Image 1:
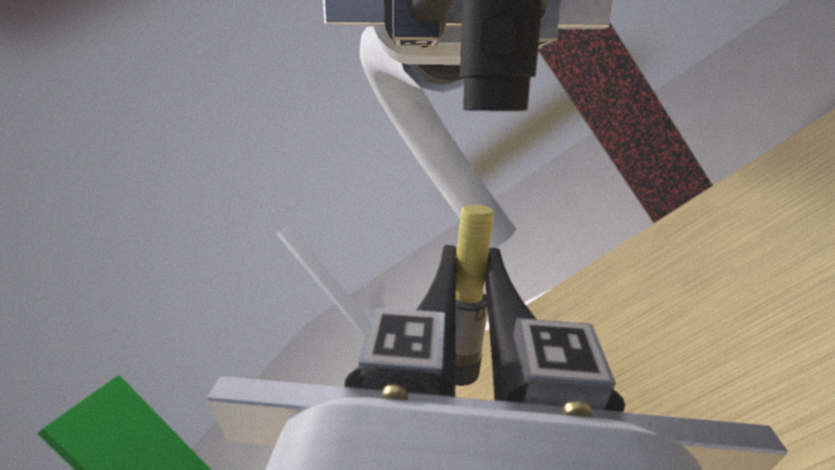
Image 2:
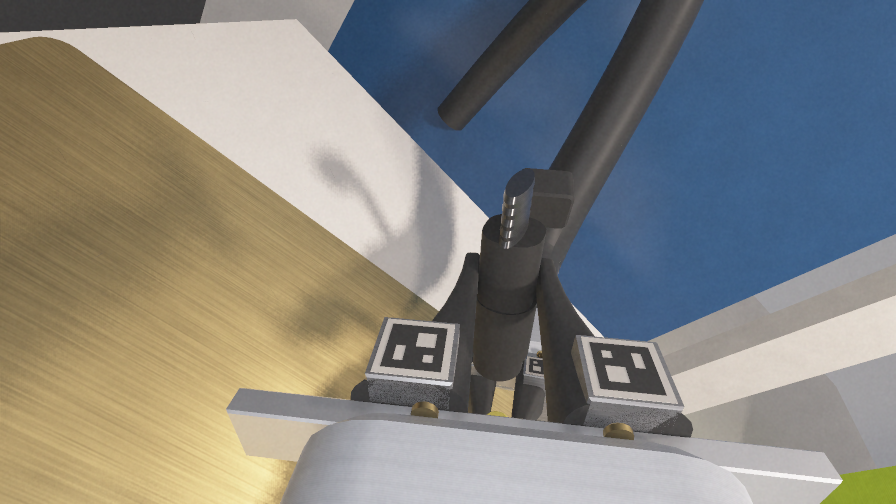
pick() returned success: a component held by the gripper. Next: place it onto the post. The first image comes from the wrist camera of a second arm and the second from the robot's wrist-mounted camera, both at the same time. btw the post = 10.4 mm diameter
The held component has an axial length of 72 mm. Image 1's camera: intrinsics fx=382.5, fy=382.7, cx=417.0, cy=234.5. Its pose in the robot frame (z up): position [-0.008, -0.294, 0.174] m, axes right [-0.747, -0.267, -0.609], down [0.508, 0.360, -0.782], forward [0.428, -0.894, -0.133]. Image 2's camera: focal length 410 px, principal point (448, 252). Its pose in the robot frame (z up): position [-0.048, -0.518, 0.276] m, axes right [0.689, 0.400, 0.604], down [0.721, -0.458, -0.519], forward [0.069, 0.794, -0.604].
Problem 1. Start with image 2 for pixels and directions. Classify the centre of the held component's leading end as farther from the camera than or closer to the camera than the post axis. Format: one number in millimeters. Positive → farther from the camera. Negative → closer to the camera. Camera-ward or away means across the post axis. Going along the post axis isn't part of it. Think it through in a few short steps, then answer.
Image 2: leading end at (497, 362), post at (496, 420)
Image 1: leading end at (494, 110), post at (477, 209)
Let g be the gap along the axis, d the offset away from image 2's camera, and s the offset to the right in image 2
s ≈ -1.1 mm
In image 2 it looks 20.0 mm out along the axis: 0.62 g + 0.78 d = 20.0
In image 1 it looks 28.2 mm out along the axis: 0.95 g - 0.31 d - 0.05 s = 28.2
Solving: g = 30.2 mm, d = 1.7 mm
So: 1.7
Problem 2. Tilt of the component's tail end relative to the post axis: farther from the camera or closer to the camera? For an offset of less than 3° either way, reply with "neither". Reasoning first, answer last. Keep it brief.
Leading end at (497, 362)
50 mm back along its center line: (511, 248)
If it were straight, that would be at (503, 242)
The difference has a component of 4.8 px closer to the camera
At about 1.56 px/mm, that's 4.8 / 1.56 = 3.1 mm
Its tail end leans asin(3.1 / 50) = 4° that way, so its leading end points farther from the camera
So: closer
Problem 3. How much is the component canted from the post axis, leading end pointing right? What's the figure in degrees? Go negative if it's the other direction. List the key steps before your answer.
Leading end at (497, 362)
50 mm back along its center line: (511, 248)
If it were straight, that would be at (503, 242)
The difference has a component of 8.2 px right
At about 3.31 px/mm, that's 8.2 / 3.31 = 2.5 mm
Its tail end leans asin(2.5 / 50) = 3° that way, so its leading end points left
So: -3
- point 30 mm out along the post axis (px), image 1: (489, 110)
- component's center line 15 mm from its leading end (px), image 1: (498, 52)
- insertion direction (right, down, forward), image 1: [-0.05, 0.92, 0.39]
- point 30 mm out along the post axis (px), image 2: (500, 365)
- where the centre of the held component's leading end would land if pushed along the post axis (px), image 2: (494, 416)
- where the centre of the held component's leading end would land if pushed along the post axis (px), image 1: (482, 210)
